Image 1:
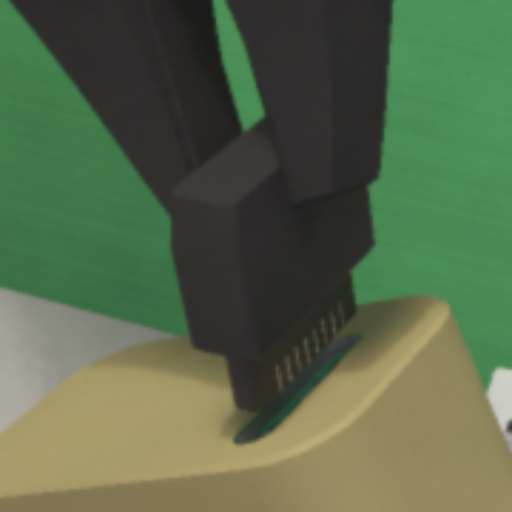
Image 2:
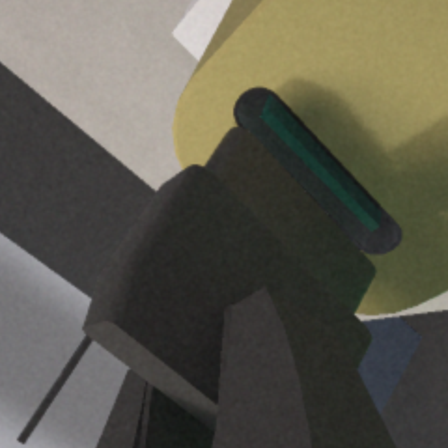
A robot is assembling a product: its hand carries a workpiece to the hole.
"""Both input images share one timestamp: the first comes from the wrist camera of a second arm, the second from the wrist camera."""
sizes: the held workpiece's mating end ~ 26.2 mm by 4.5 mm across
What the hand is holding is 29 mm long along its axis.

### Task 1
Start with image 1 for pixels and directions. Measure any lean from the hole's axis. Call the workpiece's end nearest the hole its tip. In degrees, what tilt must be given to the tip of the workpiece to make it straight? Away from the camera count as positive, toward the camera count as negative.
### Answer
-15°
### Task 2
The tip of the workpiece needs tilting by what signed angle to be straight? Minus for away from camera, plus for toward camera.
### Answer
+15°
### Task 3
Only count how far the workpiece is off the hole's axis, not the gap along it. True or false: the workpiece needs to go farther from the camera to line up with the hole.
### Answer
True
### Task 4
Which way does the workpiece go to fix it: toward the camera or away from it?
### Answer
Away from the camera, 1.2 mm.
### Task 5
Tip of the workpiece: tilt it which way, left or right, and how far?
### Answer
14° to the right
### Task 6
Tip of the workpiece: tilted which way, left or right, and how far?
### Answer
14° to the left
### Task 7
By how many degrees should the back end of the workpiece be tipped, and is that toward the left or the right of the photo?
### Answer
14°, toward the left.
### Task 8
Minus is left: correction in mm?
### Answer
-1.4 mm
